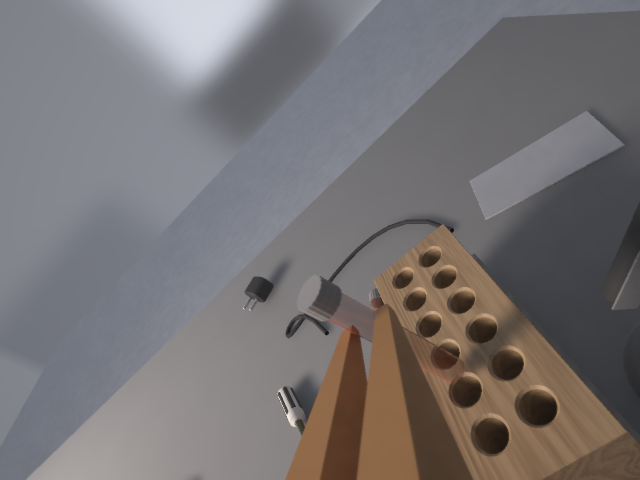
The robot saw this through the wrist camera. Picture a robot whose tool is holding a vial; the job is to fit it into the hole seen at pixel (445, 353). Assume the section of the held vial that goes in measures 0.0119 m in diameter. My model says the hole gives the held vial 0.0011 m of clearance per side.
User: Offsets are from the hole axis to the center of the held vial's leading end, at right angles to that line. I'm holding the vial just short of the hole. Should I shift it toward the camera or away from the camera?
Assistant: I should shift it away from the camera.

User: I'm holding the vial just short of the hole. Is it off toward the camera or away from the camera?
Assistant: It's off toward the camera.

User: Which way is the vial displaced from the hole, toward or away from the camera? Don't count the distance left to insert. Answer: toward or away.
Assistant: toward

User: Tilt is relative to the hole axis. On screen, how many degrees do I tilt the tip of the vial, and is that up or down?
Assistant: 8°, down

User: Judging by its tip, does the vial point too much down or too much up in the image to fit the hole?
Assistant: up

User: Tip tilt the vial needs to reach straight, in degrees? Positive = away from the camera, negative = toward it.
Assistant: +3°

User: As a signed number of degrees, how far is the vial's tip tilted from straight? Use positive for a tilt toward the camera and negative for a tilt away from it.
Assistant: +3°

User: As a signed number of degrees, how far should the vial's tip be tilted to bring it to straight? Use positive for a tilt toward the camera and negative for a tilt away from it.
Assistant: -3°

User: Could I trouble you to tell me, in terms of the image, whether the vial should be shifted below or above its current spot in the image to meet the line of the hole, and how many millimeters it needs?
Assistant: Above, 3.1 mm

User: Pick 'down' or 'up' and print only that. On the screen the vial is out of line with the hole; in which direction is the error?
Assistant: down

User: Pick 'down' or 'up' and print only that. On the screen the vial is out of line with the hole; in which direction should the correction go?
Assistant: up
